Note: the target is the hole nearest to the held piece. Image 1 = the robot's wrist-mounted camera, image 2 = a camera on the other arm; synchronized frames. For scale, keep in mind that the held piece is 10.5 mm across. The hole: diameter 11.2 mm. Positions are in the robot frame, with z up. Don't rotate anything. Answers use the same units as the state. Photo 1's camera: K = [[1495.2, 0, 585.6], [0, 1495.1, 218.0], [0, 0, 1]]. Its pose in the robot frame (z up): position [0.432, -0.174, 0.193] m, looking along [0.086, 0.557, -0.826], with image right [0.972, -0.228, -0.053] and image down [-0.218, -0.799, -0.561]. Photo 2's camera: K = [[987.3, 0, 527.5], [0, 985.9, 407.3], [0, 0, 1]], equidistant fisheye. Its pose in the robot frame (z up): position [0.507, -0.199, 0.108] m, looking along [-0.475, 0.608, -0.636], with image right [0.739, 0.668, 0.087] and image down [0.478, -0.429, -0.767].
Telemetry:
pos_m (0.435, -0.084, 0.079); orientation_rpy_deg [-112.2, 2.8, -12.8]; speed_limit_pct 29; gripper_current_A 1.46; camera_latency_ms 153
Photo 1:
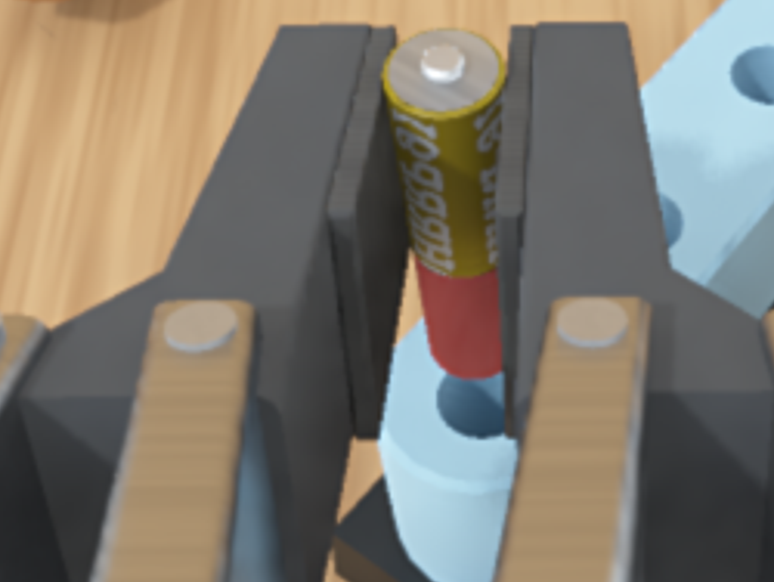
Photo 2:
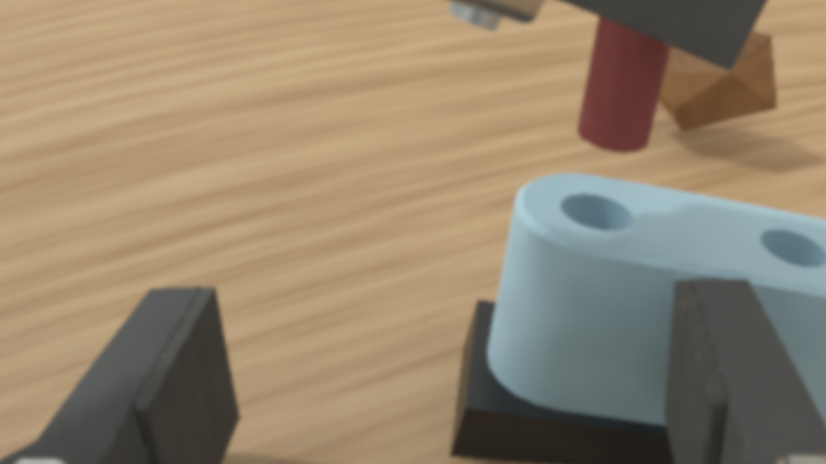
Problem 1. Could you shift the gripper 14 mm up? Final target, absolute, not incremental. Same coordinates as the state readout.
(0.435, -0.084, 0.093)
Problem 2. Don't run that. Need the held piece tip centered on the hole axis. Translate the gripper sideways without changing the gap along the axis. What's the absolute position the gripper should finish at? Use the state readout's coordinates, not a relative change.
(0.435, -0.084, 0.079)
